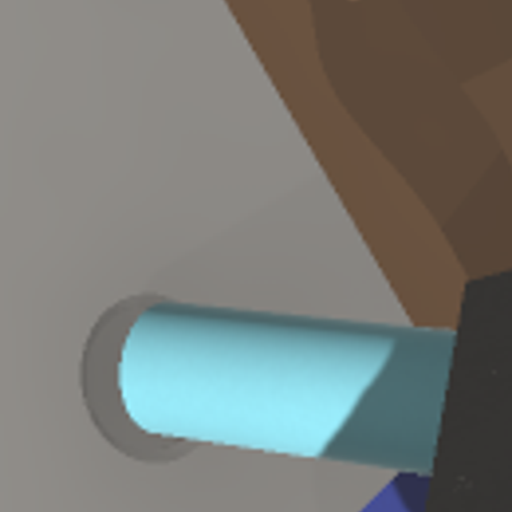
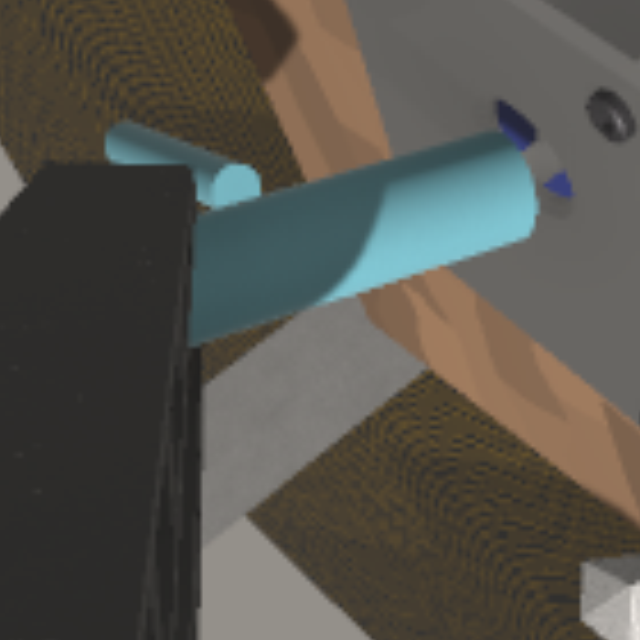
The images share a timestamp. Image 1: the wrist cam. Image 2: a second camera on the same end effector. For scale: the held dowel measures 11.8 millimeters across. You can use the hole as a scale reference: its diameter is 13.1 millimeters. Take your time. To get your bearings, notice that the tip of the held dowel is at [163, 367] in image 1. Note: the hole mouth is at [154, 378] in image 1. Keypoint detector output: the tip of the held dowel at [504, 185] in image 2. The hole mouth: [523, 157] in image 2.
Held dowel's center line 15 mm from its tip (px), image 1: [300, 385]
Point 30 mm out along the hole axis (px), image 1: [362, 347]
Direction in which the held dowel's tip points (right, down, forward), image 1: [-0.81, -0.12, 0.58]
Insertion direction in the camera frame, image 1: [-0.59, 0.06, 0.80]
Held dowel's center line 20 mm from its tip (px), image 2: [333, 237]
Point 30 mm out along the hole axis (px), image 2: [297, 331]
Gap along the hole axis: 3.2 mm
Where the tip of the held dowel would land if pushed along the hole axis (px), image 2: [527, 167]
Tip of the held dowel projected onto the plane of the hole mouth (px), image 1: [144, 370]
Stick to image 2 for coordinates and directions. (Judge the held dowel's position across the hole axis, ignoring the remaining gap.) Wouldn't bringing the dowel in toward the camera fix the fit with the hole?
Yes
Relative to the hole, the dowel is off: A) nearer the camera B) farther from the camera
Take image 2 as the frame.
B
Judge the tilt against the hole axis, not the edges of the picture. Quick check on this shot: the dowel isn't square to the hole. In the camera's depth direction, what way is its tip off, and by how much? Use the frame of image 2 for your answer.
Away from the camera, 10°
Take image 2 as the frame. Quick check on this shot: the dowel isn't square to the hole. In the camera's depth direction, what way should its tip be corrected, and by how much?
Toward the camera, 10°
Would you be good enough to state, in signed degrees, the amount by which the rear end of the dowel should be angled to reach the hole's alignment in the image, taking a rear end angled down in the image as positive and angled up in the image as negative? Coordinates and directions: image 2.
+18°
